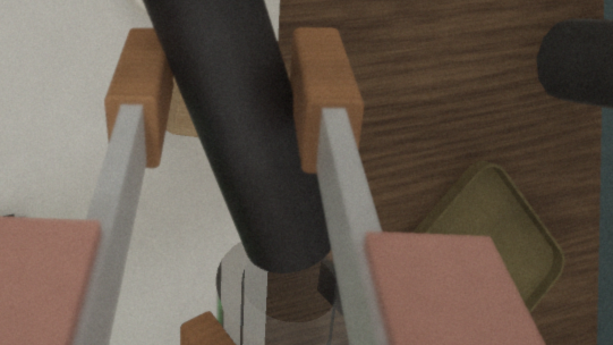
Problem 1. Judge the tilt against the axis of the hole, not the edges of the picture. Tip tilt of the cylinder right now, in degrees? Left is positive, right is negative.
-18°
